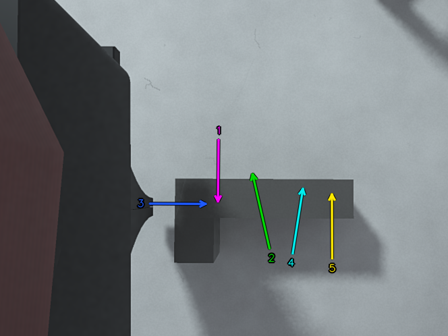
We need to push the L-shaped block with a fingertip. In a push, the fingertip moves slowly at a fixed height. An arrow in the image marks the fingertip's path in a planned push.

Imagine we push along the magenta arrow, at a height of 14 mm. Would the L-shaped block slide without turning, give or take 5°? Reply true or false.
false
